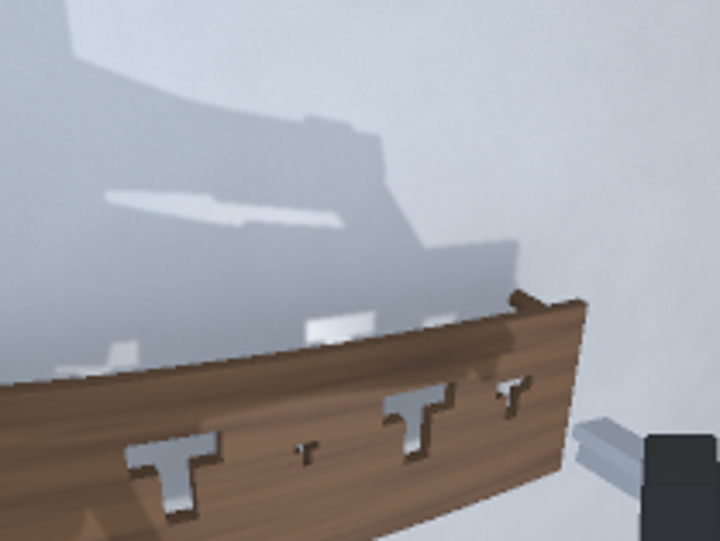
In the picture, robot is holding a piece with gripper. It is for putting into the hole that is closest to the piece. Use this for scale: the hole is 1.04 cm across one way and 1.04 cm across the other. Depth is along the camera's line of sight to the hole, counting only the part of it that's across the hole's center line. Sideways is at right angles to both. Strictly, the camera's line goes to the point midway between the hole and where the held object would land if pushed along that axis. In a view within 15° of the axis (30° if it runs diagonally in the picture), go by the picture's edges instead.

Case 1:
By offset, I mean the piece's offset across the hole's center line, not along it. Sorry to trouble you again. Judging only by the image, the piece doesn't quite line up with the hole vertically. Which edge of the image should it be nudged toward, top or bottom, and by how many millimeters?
Bottom, 1.2 mm
